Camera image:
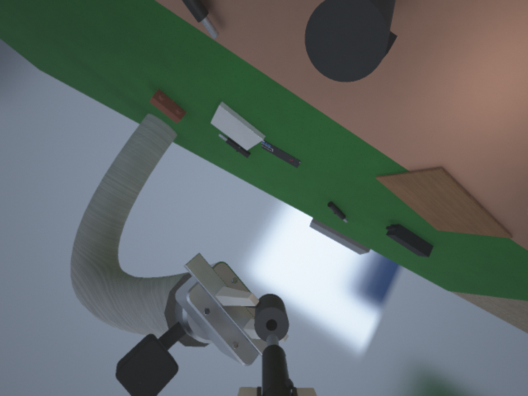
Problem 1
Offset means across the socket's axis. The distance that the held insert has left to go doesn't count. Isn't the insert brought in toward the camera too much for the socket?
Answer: No

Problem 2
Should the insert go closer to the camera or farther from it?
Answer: Closer
